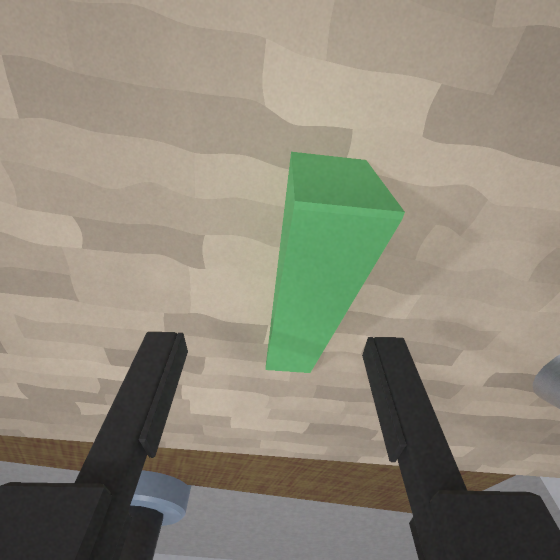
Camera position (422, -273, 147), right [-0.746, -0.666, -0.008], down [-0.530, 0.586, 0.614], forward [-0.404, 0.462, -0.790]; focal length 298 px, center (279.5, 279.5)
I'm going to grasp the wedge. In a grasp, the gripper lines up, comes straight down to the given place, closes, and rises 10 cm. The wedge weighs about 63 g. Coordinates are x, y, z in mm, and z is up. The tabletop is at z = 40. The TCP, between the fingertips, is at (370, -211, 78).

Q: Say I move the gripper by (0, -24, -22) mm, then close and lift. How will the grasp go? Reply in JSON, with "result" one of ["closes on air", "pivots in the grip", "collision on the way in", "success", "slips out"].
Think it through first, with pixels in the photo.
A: Open fingertips: (235, 263) and (404, 267)
Their height above the table: 17 mm
Way in: clear.
The fingers overlap it by 16 mm from their tips.
Width at the pads: 26 mm
Once gripped, the pads press on it about 5° from head-on.
Weight: about 63 g
Center of mass: (311, 278), 8 mm horizontally from the middle of where it's gripped
The pads can hold that.
Answer: {"result": "success"}

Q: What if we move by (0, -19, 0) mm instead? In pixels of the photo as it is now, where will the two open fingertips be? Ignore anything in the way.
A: (217, 312) and (412, 316)

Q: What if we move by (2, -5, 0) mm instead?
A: (187, 331) and (371, 335)
